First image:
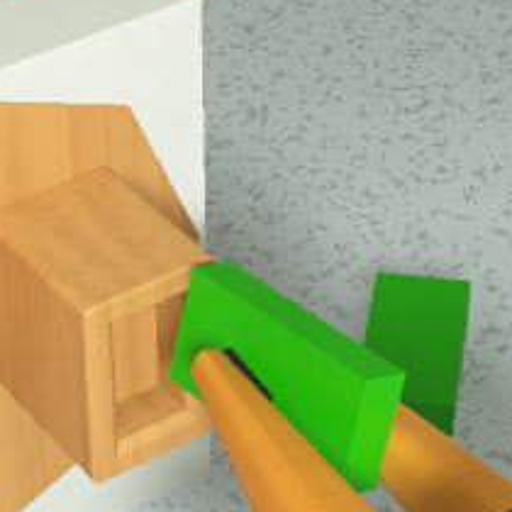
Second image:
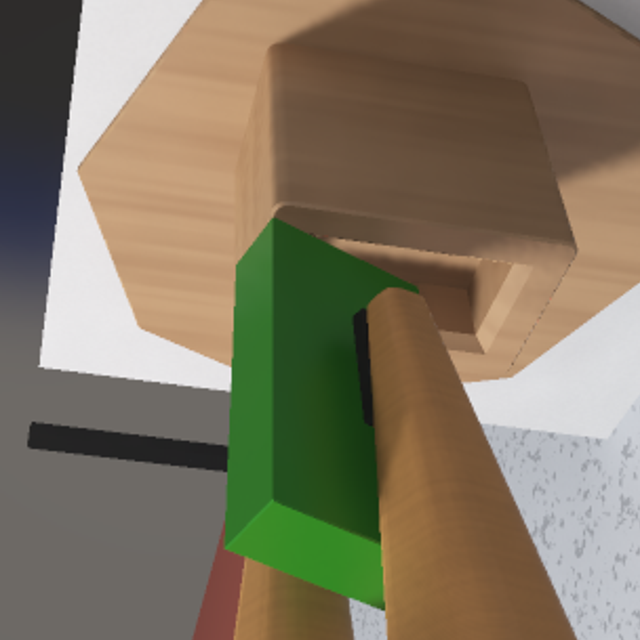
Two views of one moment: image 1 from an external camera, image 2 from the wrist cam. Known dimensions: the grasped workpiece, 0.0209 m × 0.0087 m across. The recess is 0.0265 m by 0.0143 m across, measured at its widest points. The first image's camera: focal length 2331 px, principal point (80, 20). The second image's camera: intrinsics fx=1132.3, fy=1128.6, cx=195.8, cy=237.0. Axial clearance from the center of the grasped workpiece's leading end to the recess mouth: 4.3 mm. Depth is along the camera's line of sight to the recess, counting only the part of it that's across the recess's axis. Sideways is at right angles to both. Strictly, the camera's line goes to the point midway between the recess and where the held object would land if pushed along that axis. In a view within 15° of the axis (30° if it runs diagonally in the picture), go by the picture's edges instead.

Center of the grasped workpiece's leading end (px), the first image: (198, 319)
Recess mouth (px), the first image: (155, 372)
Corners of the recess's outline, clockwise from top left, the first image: (117, 328), (187, 297), (190, 415), (123, 446)
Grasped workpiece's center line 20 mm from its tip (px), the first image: (277, 372)
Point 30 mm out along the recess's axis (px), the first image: (256, 469)
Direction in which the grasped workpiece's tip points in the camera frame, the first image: [-0.61, -0.35, 0.71]
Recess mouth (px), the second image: (399, 297)
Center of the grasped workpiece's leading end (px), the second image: (327, 275)
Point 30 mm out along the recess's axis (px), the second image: (426, 493)
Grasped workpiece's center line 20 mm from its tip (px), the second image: (333, 392)
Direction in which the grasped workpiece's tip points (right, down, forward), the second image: [0.05, -0.62, 0.79]
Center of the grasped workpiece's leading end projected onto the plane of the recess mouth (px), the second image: (325, 250)
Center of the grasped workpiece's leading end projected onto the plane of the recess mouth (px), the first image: (184, 306)
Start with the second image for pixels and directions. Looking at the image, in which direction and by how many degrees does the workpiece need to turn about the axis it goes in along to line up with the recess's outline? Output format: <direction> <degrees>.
counterclockwise 19
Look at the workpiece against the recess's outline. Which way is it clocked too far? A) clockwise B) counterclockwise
A
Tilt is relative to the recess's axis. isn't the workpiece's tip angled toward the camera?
no
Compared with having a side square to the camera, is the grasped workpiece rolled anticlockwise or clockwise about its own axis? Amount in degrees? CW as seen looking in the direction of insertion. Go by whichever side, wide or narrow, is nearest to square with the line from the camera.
36° clockwise
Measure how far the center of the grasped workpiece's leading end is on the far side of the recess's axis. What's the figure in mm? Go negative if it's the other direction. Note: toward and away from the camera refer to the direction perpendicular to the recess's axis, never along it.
-10.0
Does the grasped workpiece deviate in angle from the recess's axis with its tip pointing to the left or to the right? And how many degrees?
1° right
